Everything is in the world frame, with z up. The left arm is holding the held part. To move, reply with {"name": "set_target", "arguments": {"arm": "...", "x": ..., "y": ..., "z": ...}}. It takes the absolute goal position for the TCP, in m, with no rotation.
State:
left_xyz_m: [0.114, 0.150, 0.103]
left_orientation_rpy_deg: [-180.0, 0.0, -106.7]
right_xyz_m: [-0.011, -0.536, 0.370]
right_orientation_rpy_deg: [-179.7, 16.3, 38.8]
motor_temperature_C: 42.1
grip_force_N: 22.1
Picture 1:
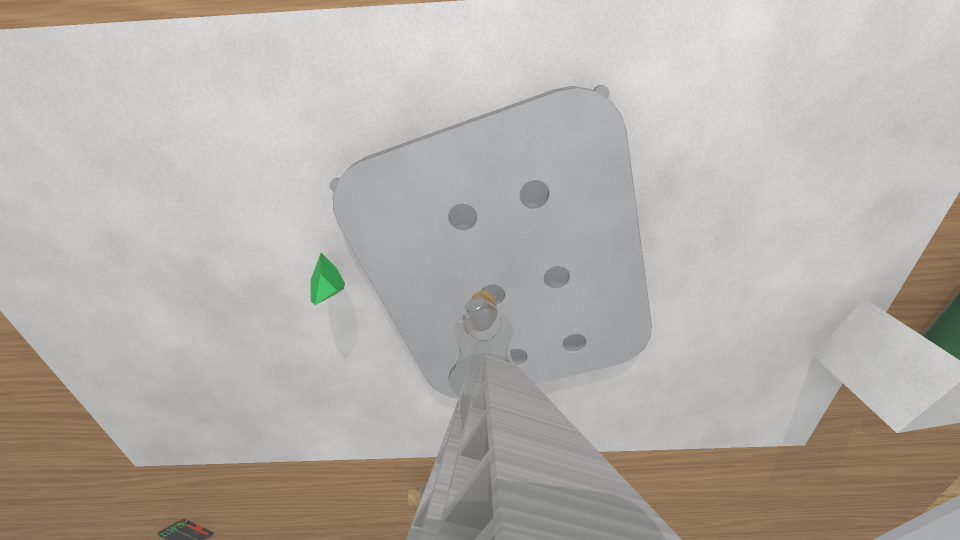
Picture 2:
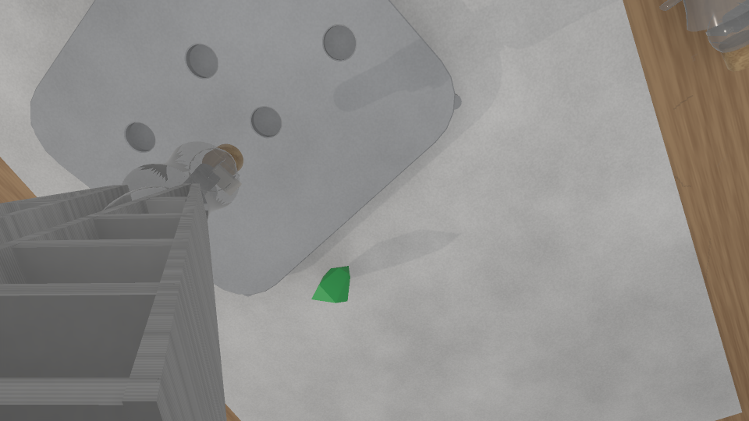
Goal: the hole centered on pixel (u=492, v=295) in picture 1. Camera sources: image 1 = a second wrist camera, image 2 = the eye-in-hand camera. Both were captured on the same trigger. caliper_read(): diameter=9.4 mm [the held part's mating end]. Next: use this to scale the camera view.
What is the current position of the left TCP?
[0.114, 0.150, 0.103]
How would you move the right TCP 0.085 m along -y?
{"name": "set_target", "arguments": {"arm": "right", "x": -0.011, "y": -0.621, "z": 0.370}}
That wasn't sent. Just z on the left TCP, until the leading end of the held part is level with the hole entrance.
{"name": "set_target", "arguments": {"arm": "left", "x": 0.114, "y": 0.150, "z": 0.085}}
